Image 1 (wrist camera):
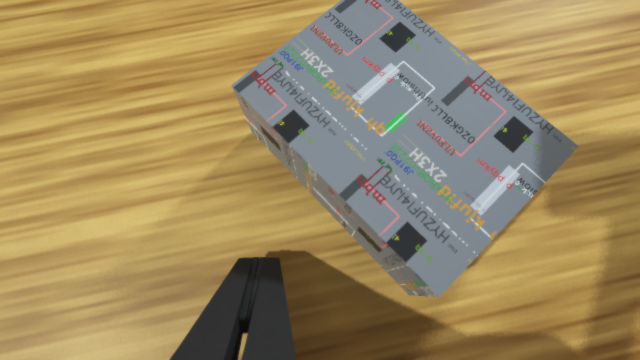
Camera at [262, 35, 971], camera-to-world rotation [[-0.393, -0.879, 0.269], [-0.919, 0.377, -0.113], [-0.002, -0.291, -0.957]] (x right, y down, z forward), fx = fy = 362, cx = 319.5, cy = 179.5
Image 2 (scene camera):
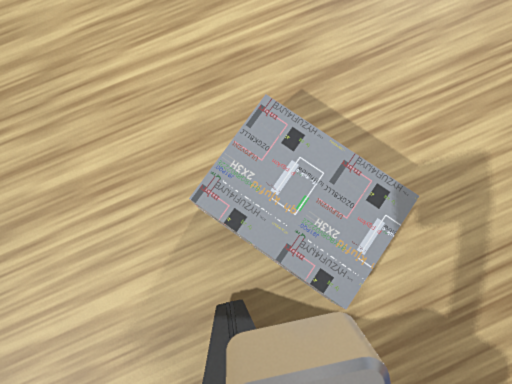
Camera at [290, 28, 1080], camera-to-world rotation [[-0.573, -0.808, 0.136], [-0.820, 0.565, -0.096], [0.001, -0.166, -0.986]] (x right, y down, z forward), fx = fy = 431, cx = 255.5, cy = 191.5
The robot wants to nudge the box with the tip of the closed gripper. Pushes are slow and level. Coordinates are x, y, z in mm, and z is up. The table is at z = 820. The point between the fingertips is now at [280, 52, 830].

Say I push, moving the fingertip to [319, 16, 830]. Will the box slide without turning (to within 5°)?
No.

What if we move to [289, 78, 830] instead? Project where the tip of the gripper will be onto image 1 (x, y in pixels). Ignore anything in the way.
[187, 268]

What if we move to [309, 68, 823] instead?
[203, 214]
